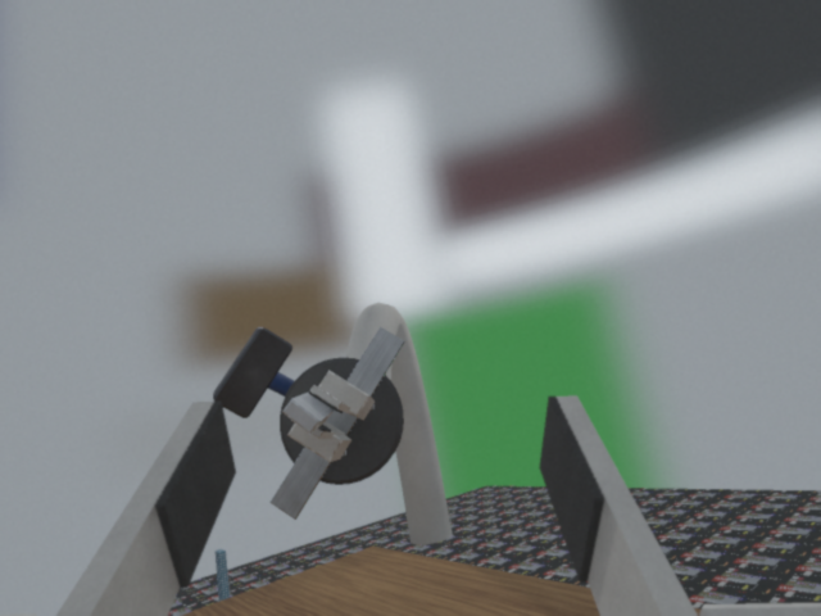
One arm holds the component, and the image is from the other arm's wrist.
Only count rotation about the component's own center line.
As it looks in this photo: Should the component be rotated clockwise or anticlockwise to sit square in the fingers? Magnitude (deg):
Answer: Anticlockwise, 6°
